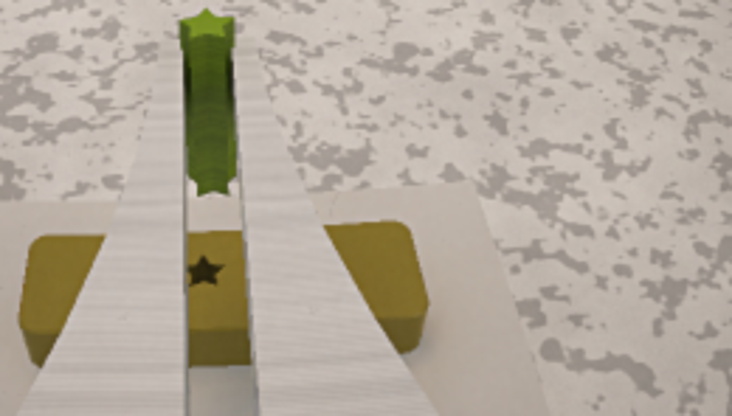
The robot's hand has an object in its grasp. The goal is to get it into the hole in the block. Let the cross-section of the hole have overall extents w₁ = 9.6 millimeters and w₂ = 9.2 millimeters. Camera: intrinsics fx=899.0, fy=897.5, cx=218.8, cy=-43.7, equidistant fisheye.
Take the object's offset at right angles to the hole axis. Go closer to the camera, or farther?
Farther.

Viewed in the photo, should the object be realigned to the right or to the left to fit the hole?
Left

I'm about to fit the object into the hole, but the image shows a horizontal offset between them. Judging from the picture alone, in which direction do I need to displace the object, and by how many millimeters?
Left, 2.8 mm.

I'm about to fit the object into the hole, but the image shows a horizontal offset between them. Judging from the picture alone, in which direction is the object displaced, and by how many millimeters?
Right, 2.8 mm.
